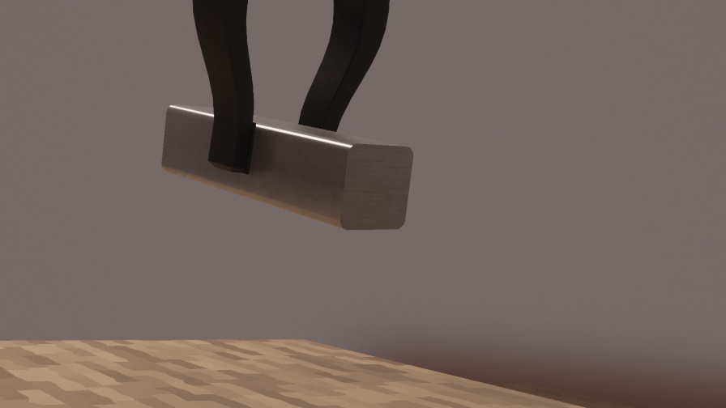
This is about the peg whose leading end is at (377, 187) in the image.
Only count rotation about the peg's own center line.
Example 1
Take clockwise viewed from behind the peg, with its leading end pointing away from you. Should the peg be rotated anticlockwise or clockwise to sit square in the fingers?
anticlockwise
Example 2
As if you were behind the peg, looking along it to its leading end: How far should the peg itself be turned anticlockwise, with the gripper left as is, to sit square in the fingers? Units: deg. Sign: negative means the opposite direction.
3
